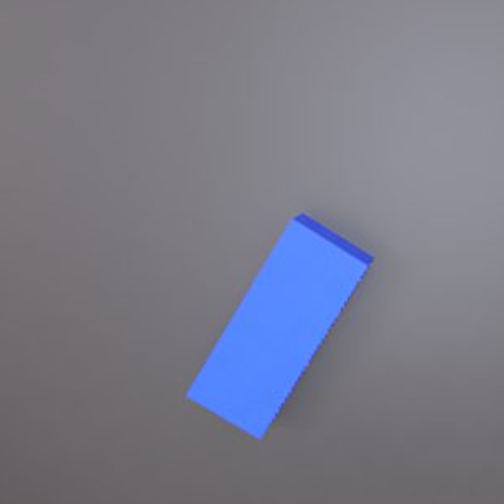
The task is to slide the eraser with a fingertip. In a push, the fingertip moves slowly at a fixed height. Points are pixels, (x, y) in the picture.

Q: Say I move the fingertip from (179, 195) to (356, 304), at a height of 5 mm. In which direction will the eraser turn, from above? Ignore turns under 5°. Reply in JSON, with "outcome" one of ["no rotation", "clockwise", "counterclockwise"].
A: {"outcome": "clockwise"}
